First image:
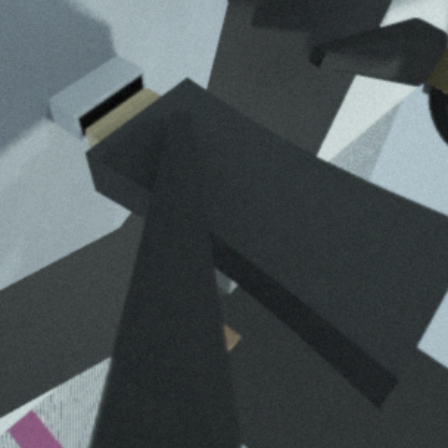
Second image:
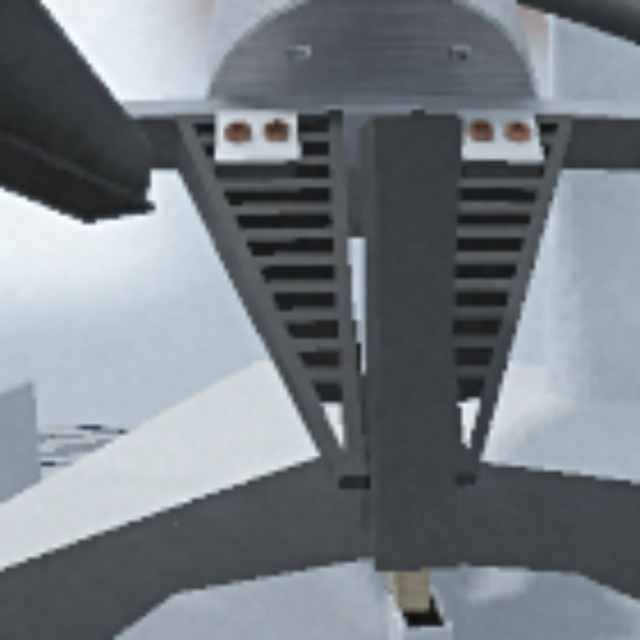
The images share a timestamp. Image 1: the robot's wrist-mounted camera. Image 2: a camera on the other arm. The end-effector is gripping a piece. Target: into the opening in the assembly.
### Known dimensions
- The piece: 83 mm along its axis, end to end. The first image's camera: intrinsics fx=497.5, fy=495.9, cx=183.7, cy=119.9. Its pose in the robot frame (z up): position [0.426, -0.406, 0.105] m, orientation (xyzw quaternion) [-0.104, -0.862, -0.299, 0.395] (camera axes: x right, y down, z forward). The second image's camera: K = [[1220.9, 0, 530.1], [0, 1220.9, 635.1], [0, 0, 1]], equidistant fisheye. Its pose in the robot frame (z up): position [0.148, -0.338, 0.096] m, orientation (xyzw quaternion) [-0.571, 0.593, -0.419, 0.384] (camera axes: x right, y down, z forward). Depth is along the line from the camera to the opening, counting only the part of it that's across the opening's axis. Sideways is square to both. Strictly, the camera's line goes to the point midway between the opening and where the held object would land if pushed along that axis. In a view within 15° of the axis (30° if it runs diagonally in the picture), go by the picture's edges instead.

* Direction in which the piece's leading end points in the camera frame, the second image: [-0.02, 0.94, 0.35]
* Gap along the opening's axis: 2.6 mm
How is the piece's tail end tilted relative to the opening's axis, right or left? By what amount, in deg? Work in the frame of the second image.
0°
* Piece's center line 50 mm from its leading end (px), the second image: (405, 312)
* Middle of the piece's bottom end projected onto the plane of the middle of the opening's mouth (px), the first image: (111, 111)
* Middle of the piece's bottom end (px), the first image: (117, 116)
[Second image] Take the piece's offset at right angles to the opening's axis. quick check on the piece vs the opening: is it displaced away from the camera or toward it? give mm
away from the camera, 0.9 mm
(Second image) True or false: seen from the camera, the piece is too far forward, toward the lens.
False
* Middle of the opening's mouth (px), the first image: (113, 104)
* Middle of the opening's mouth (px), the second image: (417, 605)
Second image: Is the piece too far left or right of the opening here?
left
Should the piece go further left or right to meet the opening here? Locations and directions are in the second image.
right
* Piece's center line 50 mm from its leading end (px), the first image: (278, 217)
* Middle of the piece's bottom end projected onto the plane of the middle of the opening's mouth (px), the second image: (406, 604)
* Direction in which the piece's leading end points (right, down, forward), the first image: [-0.74, -0.43, 0.51]
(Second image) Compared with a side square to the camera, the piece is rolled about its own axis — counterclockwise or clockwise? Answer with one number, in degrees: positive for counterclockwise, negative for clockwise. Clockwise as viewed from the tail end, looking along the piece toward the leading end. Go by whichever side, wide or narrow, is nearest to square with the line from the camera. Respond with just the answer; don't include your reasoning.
6
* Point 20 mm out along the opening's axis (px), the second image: (417, 498)
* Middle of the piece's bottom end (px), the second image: (406, 590)
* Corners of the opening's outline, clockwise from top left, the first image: (78, 118), (141, 74), (144, 92), (83, 136)
